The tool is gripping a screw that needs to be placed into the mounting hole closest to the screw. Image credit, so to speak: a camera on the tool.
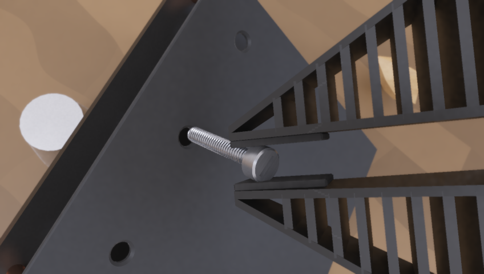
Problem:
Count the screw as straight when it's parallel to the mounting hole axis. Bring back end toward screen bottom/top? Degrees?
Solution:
Toward screen top, 9°
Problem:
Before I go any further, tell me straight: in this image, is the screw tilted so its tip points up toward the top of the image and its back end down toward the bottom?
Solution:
Yes
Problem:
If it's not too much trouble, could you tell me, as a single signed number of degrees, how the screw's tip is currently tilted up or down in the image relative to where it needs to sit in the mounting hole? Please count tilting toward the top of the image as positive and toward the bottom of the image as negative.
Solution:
+9°
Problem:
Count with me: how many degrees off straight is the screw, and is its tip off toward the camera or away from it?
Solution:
2 degrees, toward the camera.
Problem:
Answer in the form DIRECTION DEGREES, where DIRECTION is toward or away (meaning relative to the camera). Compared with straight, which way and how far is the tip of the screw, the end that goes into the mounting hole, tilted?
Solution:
toward 2
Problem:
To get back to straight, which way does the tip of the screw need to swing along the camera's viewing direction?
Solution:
Away from the camera
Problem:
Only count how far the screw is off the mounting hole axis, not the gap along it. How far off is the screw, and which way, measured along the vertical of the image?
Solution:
1.3 mm toward the top
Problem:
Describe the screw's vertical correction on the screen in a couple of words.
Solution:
Move it down
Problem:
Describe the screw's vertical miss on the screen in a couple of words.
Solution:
Too far up
